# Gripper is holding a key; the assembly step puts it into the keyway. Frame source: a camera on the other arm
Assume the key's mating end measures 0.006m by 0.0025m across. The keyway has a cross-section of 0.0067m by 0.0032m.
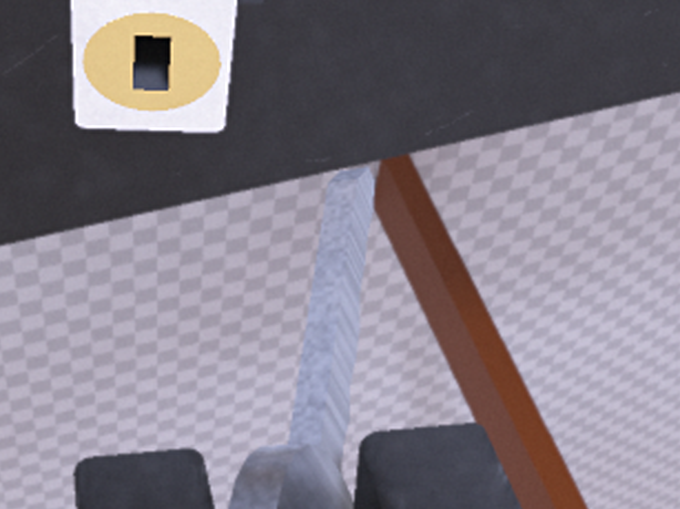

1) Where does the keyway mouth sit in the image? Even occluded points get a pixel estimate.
(151, 63)
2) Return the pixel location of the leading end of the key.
(357, 176)
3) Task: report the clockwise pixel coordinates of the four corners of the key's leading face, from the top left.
(339, 171), (368, 167), (374, 181), (346, 184)
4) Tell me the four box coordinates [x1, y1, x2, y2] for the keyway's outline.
[132, 34, 171, 91]
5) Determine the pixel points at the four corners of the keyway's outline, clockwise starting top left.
(133, 34), (171, 36), (168, 91), (132, 89)
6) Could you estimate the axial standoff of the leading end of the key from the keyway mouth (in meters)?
0.0105 m
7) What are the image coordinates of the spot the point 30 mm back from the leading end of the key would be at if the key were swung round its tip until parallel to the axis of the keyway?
(374, 493)
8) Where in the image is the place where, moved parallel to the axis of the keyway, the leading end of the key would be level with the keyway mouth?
(352, 82)
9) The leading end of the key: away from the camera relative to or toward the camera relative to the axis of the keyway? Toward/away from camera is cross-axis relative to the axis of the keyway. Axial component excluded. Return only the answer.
away
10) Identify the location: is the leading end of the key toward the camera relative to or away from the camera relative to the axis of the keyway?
away
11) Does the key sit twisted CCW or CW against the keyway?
It sits twisted 25° CCW.
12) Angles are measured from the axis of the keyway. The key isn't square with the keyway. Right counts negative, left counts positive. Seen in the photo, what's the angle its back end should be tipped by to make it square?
-9°
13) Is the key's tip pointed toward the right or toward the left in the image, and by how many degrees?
Toward the right, 9°
